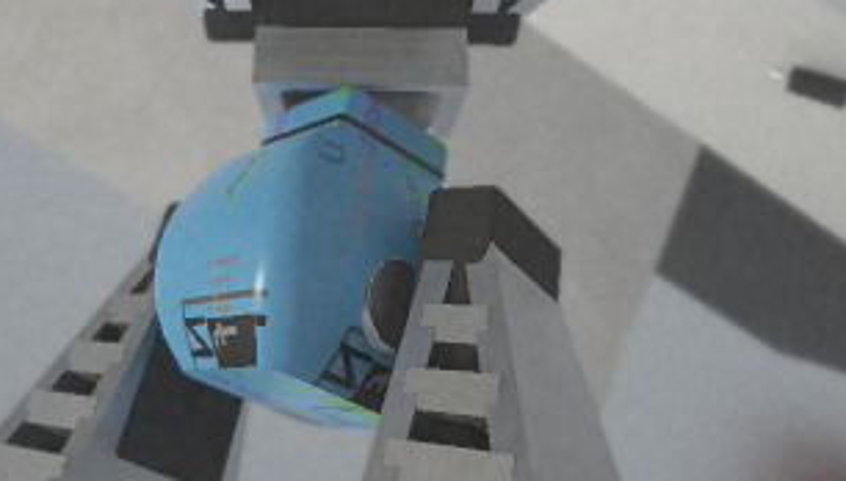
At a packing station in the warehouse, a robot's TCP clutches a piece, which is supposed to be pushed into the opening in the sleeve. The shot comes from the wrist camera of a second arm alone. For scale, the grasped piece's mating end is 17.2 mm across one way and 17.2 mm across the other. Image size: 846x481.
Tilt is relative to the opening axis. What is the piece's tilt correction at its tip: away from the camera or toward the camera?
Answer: The tip needs 11° toward the camera.
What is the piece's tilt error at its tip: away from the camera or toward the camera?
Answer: The tip is off by 11° away from the camera.
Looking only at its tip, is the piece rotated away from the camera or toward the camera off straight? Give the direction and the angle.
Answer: Away from the camera, 11°
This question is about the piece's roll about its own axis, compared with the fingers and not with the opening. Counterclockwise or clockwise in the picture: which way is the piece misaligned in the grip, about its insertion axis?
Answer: counterclockwise
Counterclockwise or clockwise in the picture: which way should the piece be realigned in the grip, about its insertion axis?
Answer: clockwise
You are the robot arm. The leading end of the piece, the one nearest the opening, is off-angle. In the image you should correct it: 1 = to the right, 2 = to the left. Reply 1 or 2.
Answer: 2
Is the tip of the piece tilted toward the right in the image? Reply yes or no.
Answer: yes
